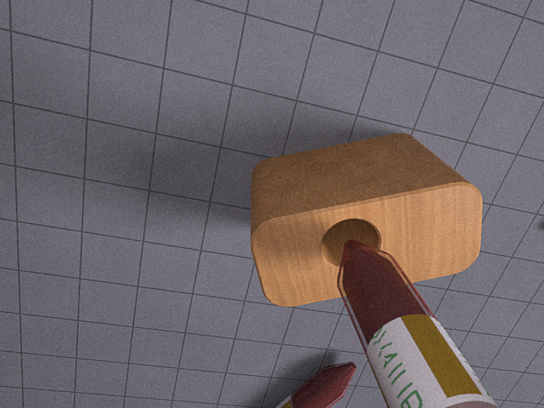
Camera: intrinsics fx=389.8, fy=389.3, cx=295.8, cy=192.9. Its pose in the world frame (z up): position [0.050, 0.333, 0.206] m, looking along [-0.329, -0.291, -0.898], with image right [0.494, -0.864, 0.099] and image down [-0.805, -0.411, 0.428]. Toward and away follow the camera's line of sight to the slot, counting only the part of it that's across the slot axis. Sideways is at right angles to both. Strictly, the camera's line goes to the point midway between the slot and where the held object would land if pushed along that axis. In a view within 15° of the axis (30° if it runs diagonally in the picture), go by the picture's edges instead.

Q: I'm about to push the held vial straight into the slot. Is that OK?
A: Not yet. Tilt the held vial's rear end 3.9° to the left, pivoting on its tip. Then slide it straight in.

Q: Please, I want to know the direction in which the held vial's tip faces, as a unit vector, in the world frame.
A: [-0.04, 0.06, -1.00]

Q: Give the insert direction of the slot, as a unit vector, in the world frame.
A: [0.00, 0.00, -1.00]

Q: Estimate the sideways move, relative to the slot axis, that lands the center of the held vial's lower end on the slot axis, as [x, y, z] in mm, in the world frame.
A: [0.0, 0.0, 0.0]

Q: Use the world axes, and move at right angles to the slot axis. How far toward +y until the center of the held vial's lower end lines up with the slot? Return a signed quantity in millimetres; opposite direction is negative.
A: 0.0

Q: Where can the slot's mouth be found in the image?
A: [350, 245]

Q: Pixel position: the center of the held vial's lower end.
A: [350, 245]

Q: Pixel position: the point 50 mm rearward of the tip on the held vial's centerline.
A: [399, 333]

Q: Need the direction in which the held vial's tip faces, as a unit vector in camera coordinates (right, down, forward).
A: [-0.17, -0.42, 0.89]

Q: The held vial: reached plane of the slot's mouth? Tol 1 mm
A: Yes

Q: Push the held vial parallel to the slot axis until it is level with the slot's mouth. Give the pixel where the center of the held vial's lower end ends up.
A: [350, 245]
